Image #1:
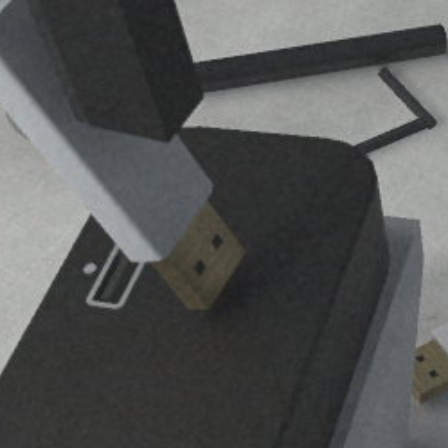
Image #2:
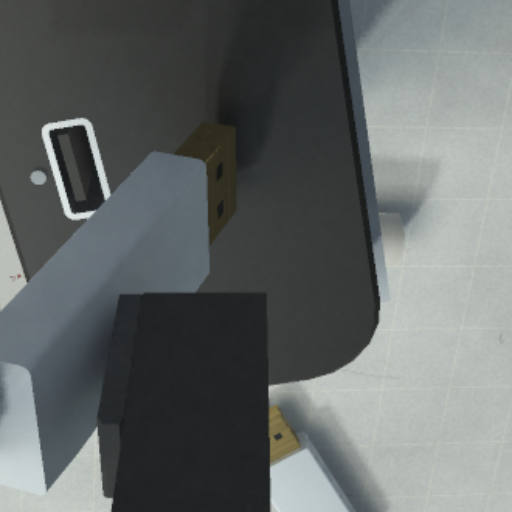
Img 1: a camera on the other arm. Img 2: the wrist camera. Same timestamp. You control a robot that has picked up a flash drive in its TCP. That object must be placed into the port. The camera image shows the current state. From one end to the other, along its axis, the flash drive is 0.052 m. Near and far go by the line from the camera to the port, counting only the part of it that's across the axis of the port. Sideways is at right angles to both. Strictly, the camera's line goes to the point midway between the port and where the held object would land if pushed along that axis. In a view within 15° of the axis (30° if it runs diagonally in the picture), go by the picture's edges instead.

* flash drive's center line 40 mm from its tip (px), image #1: x=56, y=73

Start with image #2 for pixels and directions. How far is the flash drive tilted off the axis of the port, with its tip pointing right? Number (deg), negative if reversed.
21

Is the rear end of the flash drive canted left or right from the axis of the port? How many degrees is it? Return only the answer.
left, 21 degrees

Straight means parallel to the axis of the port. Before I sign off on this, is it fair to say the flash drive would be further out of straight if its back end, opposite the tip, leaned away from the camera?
Yes

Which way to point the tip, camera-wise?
Away from the camera.

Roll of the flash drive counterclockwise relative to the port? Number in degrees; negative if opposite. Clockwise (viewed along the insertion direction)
-10

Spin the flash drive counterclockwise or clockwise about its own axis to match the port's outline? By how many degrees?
counterclockwise, 10 degrees
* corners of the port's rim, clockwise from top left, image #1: x=121, y=244, x=147, y=247, x=118, y=304, x=91, y=300
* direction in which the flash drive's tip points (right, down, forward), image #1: [0.47, 0.65, 0.60]

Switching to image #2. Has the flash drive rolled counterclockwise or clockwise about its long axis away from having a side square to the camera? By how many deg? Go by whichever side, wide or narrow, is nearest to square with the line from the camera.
counterclockwise, 35 degrees
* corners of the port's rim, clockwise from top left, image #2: x=47, y=130, x=84, y=123, x=107, y=208, x=71, y=214
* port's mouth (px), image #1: x=119, y=273
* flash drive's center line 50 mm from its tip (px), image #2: x=15, y=414
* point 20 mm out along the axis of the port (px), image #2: x=58, y=250
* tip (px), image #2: x=220, y=166
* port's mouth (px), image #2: x=78, y=170
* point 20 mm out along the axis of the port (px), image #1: x=80, y=182

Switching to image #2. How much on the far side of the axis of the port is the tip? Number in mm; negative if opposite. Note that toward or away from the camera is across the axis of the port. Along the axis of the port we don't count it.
-4.7
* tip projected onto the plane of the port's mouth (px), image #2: x=220, y=155
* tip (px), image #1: x=218, y=280
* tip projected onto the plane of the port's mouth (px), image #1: x=222, y=293

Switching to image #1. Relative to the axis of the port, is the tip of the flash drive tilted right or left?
right

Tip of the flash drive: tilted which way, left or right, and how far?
16° to the right
